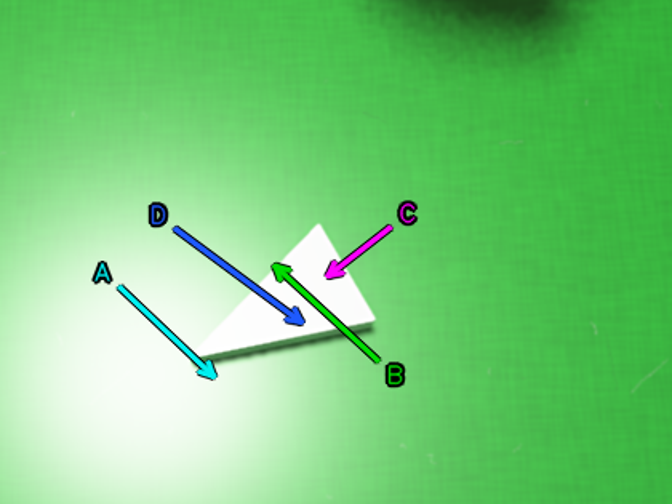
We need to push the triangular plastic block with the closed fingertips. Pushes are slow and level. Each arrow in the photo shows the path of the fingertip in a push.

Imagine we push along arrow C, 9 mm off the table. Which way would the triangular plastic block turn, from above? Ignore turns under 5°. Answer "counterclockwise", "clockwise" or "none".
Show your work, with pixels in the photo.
The push goes from [389, 227] to [328, 275].
In the photo, it goes mostly left.
The center of mass is at [293, 304].
The push's line passes through the center of mass.
Pushing left, through the center of mass, slides it with almost no turn.
Answer: none
